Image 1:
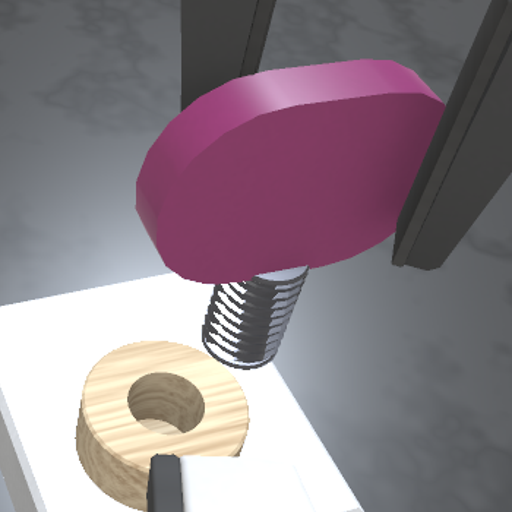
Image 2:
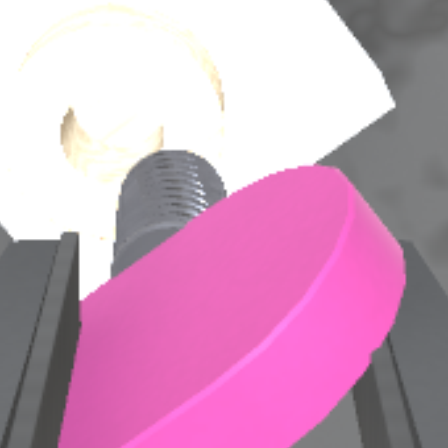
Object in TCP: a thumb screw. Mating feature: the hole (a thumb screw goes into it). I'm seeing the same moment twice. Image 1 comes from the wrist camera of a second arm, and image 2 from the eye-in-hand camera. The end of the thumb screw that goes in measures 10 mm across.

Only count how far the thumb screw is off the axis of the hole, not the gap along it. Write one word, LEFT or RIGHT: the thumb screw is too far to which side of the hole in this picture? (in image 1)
RIGHT
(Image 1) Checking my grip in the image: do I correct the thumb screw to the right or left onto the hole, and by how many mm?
Left, 6.8 mm
